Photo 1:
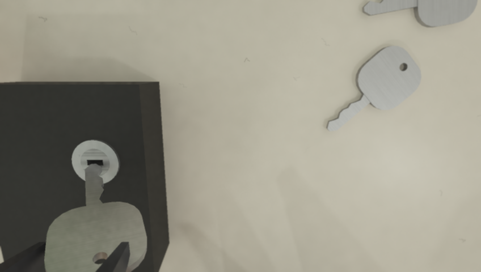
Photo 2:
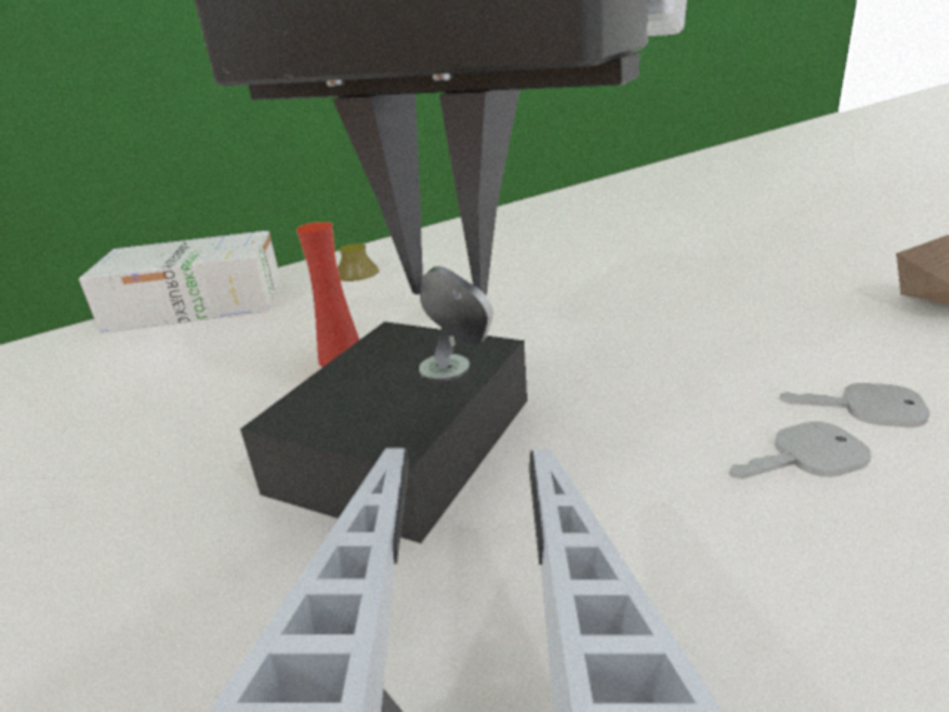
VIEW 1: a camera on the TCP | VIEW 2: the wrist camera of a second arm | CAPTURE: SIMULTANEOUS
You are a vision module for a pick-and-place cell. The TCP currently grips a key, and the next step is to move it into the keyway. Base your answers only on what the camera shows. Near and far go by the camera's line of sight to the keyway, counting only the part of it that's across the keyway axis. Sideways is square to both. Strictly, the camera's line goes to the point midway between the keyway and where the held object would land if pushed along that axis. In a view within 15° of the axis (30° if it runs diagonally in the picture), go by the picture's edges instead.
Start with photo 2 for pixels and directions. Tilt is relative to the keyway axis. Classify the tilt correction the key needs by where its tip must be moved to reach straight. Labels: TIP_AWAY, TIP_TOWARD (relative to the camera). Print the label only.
TIP_TOWARD
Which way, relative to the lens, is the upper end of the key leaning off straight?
Toward the lens
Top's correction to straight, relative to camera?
31° away from the camera.
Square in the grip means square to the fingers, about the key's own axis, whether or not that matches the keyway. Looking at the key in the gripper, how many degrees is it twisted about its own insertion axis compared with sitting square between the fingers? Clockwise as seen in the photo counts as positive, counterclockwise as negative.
13°
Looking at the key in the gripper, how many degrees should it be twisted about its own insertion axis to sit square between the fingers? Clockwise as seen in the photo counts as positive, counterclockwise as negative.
-13°
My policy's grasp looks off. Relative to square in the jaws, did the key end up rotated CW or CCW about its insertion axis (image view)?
CW
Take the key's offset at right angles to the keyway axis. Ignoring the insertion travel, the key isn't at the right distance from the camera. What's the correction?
Move it farther from the camera.
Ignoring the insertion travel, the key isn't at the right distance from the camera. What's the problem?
It's too close to the camera.
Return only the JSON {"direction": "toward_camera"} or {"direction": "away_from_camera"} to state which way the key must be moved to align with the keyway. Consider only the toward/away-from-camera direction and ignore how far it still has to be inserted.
{"direction": "away_from_camera"}
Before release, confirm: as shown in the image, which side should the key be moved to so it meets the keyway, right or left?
Right
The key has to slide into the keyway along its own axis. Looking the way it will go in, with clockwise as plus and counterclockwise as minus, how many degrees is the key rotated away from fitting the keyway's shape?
+8°
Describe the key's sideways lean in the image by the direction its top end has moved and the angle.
Right, 11°
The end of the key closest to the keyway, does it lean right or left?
It leans left.
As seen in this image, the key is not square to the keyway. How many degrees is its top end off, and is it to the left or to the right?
11 degrees, to the right
